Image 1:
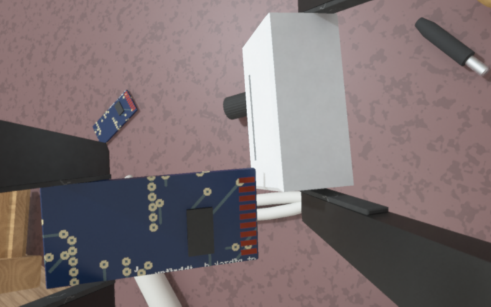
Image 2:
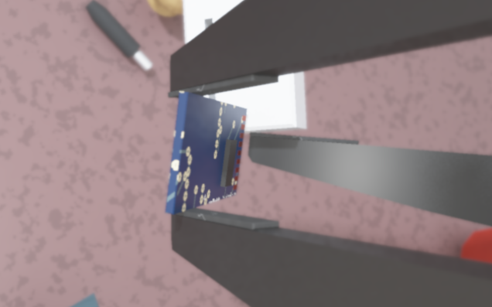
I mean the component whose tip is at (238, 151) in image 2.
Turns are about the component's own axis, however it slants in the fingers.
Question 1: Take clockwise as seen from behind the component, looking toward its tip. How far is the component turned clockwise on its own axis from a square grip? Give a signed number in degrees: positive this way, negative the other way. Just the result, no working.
8

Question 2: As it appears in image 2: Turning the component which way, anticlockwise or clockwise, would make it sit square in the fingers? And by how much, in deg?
anticlockwise, 8 degrees
